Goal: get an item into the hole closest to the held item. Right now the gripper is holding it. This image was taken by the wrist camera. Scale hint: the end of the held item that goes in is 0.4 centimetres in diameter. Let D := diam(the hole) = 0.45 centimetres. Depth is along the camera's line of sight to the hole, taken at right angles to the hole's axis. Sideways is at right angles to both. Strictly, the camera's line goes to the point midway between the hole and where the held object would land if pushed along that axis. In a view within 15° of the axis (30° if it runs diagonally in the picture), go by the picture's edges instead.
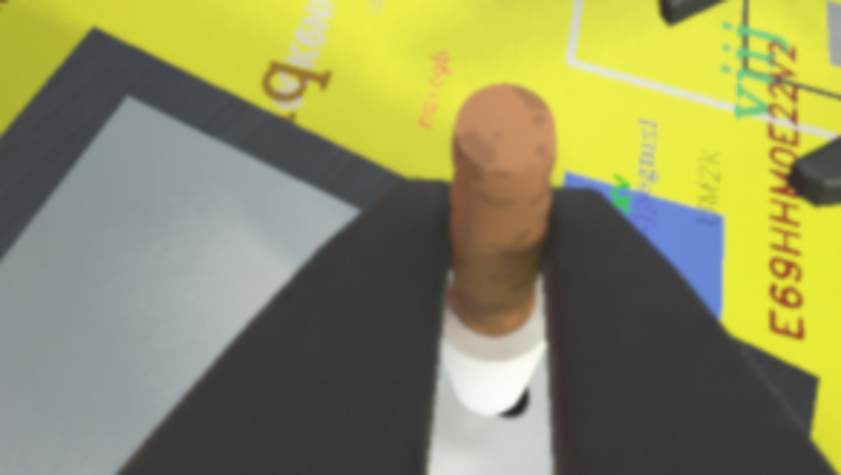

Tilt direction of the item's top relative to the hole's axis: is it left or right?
Left
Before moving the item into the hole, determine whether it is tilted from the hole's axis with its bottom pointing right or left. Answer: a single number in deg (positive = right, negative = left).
9
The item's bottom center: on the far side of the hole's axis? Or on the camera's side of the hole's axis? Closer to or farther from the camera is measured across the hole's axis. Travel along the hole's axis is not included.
Camera's side
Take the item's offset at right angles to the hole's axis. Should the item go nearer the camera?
No
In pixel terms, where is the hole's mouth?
(508, 395)
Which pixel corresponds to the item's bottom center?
(486, 395)
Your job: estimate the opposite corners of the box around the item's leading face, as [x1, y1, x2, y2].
[466, 375, 505, 416]
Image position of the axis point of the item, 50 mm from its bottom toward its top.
(504, 143)
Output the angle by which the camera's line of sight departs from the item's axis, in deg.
19°
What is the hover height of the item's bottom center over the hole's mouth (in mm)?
0.5 mm
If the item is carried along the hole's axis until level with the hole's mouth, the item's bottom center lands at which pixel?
(485, 397)
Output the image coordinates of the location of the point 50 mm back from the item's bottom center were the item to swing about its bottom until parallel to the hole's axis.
(627, 156)
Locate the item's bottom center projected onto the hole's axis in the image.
(509, 393)
